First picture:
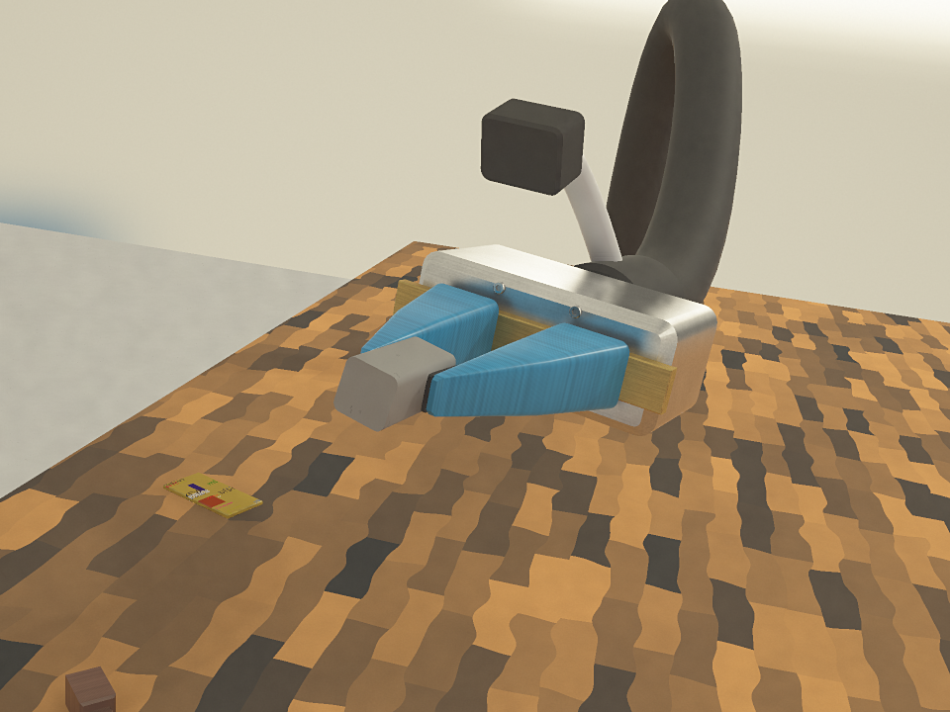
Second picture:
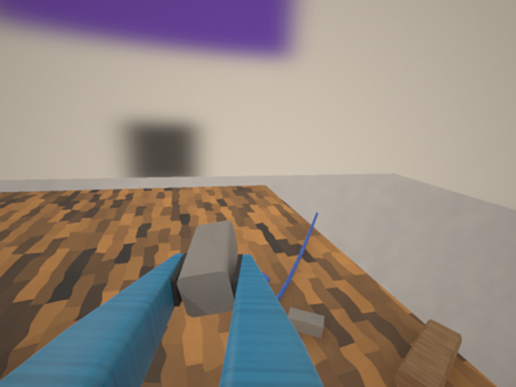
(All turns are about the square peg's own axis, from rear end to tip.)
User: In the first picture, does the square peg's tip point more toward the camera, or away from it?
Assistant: toward
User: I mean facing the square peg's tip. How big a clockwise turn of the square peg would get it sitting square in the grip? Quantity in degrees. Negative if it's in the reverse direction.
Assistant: -8
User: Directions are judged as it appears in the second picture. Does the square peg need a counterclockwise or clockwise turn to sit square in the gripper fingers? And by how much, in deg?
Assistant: 8° clockwise
